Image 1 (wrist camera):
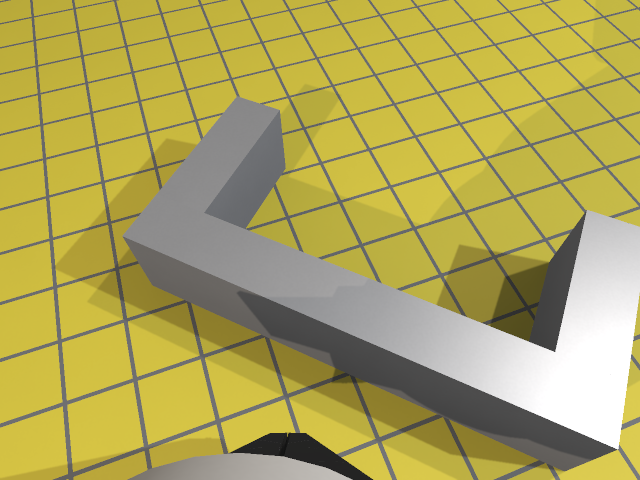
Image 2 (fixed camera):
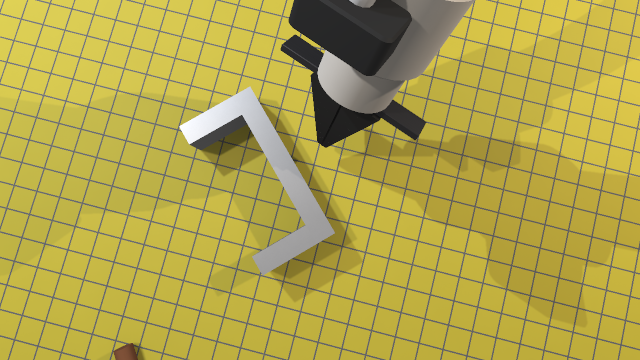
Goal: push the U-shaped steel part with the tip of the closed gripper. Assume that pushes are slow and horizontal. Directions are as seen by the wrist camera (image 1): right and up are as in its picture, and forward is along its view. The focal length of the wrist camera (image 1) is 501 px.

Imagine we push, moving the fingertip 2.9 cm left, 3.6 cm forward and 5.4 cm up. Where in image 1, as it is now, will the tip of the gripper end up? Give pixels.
(208, 236)

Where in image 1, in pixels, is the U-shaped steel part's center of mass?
(367, 287)

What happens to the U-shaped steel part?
It slides, and turns clockwise by about 10° (seen from above).

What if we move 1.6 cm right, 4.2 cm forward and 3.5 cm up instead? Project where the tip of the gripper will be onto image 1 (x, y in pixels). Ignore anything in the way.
(341, 293)

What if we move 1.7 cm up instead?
(288, 375)
